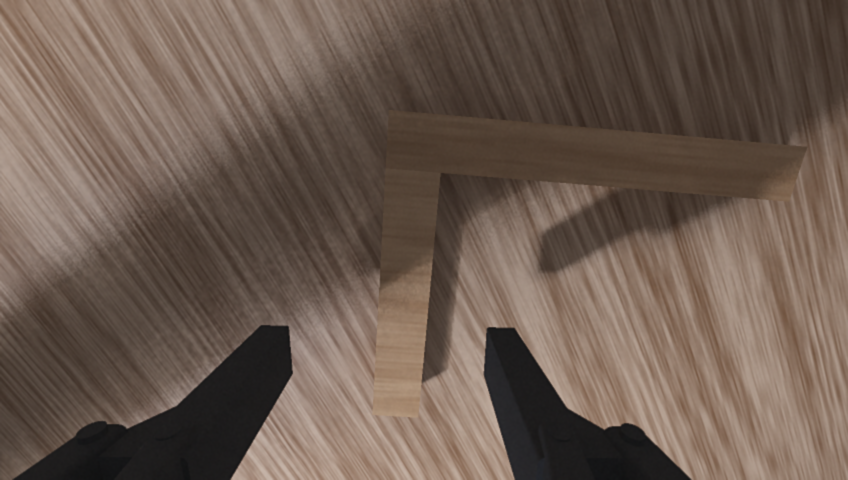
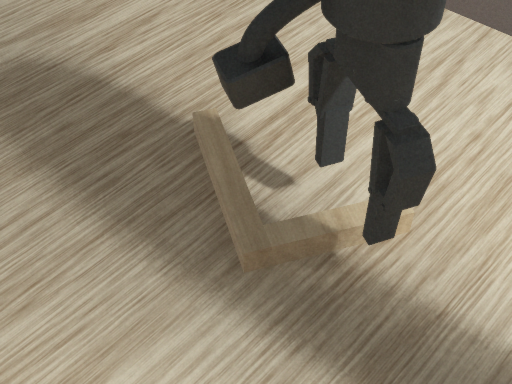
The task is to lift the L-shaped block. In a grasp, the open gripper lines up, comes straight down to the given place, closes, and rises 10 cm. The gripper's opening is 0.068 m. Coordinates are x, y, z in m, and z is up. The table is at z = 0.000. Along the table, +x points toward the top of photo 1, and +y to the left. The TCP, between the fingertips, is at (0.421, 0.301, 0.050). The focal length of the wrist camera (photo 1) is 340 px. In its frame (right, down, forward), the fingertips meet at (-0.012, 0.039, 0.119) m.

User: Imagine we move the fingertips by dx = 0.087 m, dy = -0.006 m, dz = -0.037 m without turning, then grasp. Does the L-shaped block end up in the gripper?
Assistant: No
